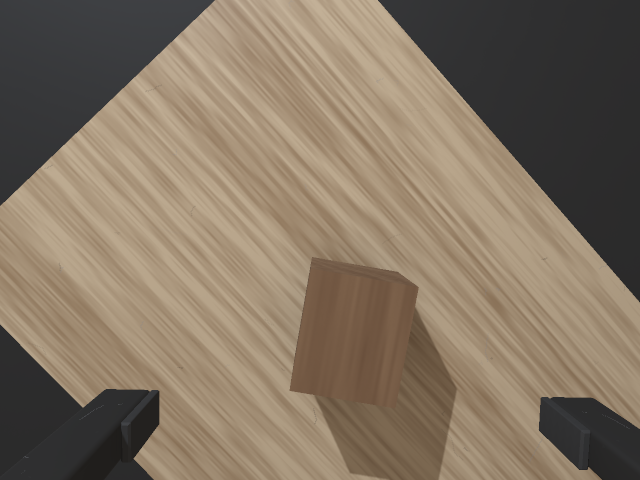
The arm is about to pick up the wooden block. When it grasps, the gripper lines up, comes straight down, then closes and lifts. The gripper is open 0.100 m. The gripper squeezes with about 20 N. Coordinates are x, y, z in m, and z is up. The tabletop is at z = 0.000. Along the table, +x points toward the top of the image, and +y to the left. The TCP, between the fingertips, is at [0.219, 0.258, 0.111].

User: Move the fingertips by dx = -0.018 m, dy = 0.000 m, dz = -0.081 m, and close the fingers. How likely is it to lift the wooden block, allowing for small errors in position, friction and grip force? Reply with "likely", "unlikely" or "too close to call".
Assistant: likely

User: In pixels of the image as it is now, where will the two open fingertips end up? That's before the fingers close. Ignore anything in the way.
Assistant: [228, 360] and [441, 364]

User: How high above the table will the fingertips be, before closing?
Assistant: 0.030 m

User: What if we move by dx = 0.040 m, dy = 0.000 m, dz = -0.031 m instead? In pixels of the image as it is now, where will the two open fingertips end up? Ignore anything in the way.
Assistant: [193, 244] and [491, 250]
